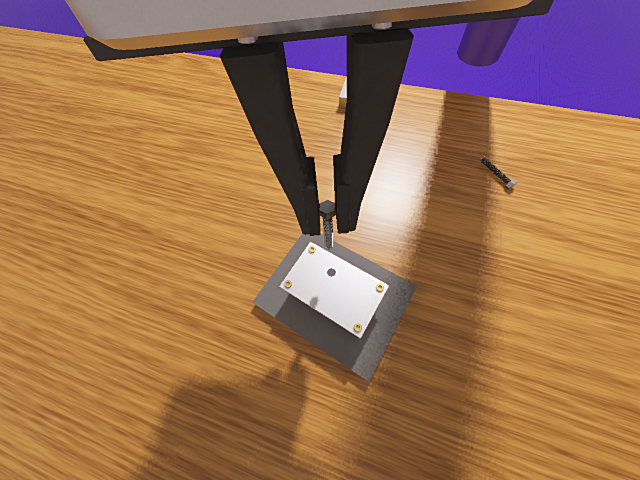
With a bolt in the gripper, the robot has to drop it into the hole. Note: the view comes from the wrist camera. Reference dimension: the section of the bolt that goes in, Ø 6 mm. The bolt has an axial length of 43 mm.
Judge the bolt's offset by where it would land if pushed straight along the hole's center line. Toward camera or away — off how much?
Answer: 8.1 mm away from the camera.

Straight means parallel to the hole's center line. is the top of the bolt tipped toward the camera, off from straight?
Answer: no

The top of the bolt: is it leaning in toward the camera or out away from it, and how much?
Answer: Out away from the camera, 5 degrees

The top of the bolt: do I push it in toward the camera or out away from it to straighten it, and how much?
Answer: In toward the camera, 5 degrees
